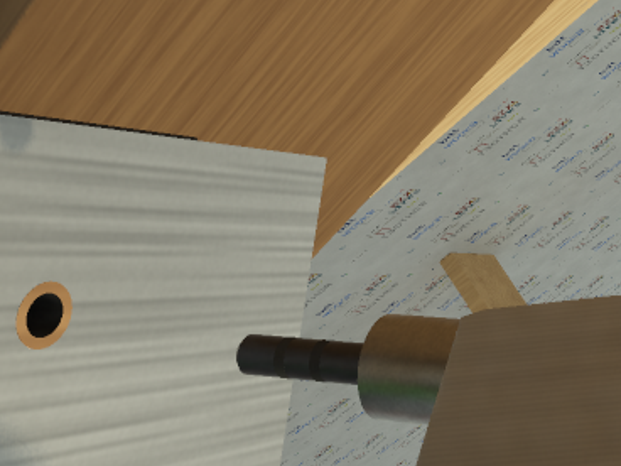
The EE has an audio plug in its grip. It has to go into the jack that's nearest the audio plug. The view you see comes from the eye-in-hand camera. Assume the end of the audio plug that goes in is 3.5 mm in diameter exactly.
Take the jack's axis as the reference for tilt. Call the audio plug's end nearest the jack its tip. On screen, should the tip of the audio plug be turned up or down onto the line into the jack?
up
